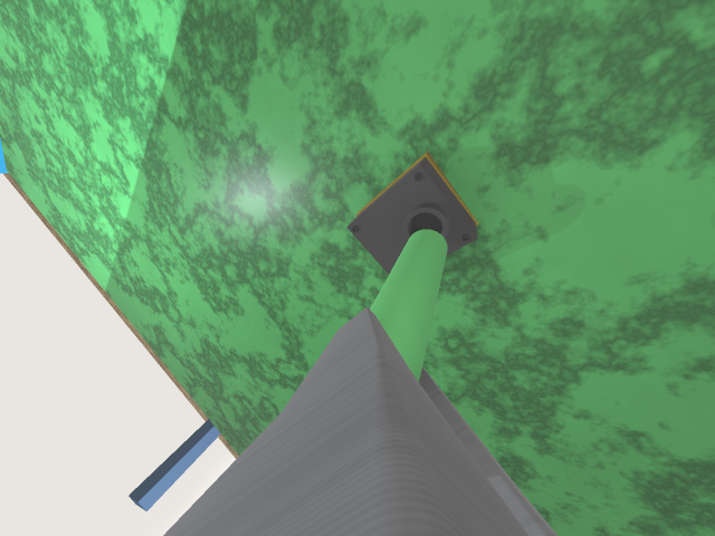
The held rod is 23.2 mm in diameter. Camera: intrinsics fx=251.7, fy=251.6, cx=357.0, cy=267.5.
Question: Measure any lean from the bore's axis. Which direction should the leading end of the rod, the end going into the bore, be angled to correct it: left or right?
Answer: left
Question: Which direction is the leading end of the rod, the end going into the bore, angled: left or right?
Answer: right
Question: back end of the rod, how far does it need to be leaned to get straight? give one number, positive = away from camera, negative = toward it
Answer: +2°
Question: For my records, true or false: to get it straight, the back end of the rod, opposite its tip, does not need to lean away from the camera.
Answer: False
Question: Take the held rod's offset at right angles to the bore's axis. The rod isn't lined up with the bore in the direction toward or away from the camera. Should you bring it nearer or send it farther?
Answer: Farther
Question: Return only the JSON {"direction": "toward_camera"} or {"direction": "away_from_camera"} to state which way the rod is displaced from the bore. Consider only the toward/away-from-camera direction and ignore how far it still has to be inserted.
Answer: {"direction": "toward_camera"}
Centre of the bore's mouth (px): [425, 229]
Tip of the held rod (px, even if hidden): [427, 246]
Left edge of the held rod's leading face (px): [411, 242]
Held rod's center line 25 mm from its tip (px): [419, 266]
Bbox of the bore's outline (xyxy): [408, 213, 442, 244]
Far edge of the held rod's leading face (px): [423, 260]
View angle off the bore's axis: 24°
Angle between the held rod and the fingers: 27°
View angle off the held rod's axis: 26°
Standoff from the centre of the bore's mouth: 31.7 mm
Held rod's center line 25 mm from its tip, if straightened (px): [421, 268]
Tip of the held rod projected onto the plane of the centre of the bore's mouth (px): [432, 225]
